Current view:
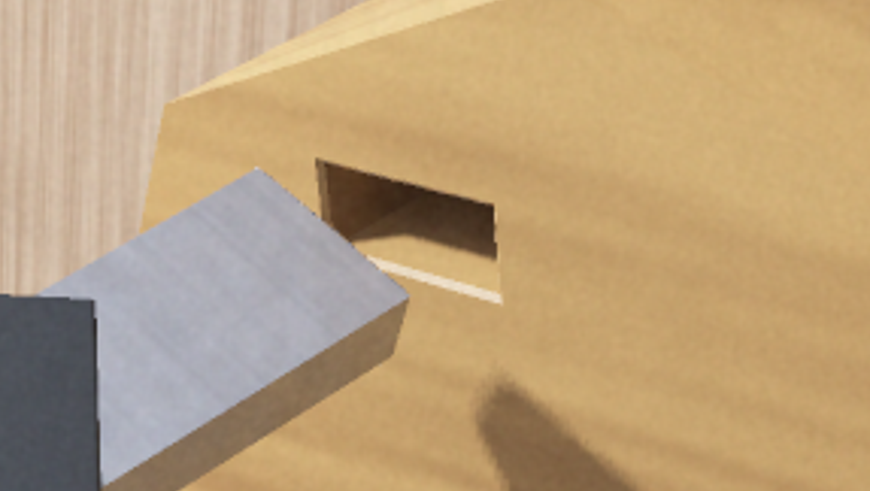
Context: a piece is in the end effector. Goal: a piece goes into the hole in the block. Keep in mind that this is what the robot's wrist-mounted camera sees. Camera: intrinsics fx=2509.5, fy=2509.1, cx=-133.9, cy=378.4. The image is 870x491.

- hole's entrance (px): x=406, y=229
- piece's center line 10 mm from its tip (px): x=184, y=345
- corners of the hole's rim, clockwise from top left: x=320, y=164, x=489, y=208, x=495, y=296, x=329, y=248
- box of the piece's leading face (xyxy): [262, 177, 408, 336]
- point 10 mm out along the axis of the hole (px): x=276, y=305
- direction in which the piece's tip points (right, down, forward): [0.79, -0.45, 0.41]
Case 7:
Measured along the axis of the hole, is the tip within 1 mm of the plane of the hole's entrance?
no
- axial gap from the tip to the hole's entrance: 7.7 mm
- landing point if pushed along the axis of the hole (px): x=433, y=197
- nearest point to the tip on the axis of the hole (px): x=306, y=287
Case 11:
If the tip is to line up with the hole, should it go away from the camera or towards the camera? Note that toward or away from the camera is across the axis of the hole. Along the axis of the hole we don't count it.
away
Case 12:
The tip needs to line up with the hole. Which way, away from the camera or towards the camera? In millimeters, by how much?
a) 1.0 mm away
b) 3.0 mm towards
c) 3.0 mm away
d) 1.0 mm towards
c
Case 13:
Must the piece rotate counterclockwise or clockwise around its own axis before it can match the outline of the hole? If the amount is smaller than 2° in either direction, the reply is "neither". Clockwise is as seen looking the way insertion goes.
counterclockwise
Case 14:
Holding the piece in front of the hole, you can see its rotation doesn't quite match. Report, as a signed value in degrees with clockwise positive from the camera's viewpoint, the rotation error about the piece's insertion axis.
+25 degrees
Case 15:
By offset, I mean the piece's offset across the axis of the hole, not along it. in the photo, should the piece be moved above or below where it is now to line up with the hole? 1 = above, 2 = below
2
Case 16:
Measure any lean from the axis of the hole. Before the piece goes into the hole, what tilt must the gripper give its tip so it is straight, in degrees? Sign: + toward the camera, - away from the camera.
-6°
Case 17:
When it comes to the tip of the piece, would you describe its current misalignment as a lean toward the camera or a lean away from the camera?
Toward
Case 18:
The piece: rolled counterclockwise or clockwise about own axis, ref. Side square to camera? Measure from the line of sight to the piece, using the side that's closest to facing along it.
counterclockwise
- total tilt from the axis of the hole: 6°
